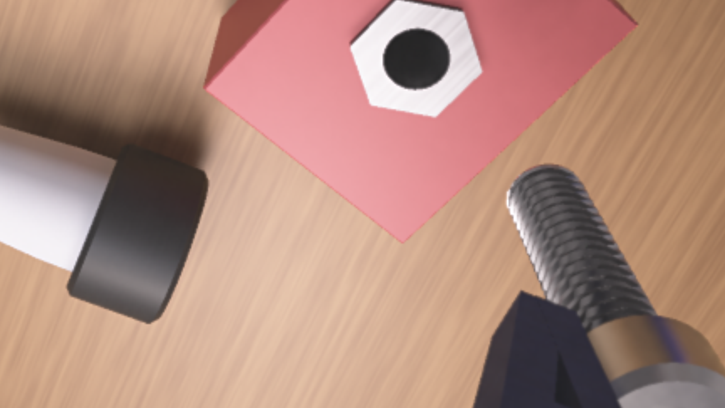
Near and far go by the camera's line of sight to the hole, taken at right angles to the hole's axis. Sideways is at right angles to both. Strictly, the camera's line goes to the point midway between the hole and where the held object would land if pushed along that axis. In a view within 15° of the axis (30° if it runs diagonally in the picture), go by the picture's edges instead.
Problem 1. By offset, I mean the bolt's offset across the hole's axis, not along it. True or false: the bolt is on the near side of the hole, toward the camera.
False
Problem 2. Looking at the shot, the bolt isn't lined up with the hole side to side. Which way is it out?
Right
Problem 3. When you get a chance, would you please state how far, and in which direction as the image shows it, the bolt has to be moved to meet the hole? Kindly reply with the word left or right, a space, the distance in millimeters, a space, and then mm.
left 8.3 mm
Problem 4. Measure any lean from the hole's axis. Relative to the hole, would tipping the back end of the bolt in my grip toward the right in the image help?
No
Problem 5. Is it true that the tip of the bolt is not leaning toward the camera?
No
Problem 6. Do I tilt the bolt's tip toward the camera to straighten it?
No.
